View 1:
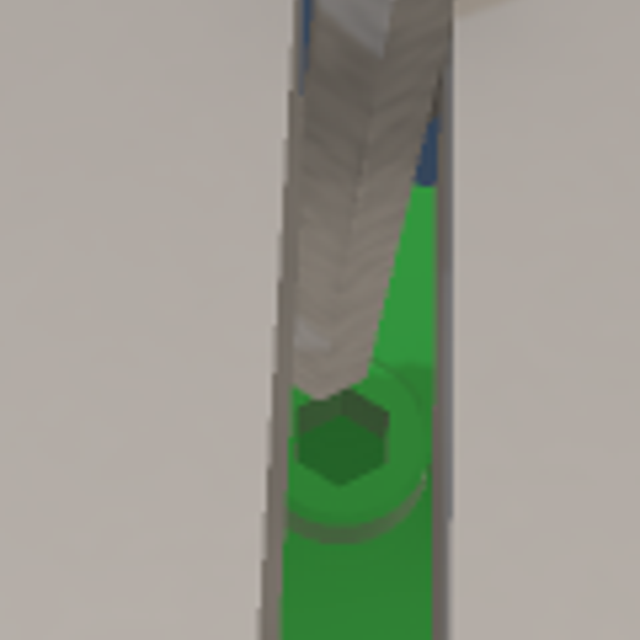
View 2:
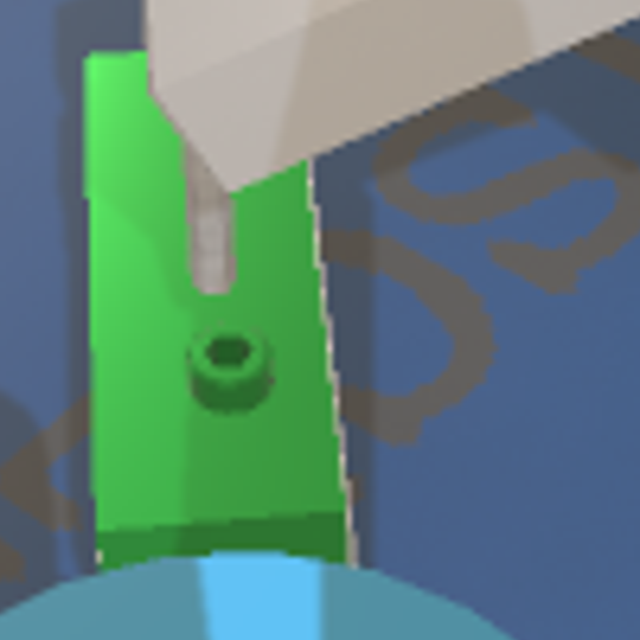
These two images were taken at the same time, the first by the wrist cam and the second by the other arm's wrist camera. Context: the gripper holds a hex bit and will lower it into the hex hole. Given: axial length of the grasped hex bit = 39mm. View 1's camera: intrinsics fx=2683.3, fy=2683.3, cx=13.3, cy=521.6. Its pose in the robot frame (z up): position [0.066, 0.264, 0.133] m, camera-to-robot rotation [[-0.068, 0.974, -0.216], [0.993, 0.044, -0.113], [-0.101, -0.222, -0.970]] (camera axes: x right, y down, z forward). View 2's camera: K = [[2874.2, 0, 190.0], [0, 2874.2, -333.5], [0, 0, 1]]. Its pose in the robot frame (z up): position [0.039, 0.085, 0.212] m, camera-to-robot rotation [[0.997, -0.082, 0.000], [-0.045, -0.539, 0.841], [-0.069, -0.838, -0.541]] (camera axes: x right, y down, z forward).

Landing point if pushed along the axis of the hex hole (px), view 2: (220, 359)
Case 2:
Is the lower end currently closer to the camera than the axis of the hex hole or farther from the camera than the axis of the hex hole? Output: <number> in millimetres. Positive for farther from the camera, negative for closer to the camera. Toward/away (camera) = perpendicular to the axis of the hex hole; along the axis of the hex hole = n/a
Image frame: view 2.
-0.9
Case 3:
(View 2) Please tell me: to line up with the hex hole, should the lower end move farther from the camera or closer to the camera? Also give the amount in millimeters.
Farther, 0.9 mm
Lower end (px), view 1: (321, 353)
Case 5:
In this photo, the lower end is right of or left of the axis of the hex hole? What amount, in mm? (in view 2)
Left, 0.8 mm
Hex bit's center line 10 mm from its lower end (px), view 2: (208, 193)
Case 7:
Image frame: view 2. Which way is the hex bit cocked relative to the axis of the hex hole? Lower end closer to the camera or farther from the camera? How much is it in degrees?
Closer, 2 degrees
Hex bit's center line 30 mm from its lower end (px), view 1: (371, 61)
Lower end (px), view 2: (214, 283)
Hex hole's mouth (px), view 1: (341, 435)
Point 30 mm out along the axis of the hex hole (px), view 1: (358, 184)
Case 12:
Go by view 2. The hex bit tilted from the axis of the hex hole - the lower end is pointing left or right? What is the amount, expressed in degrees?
Left, 1 degree
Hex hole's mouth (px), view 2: (228, 351)
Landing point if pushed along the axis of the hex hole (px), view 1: (319, 417)
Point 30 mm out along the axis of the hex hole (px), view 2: (206, 91)
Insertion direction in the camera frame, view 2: [0.07, 0.84, 0.54]
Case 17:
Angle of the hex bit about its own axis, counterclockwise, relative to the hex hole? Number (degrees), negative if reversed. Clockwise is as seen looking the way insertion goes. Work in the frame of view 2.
1
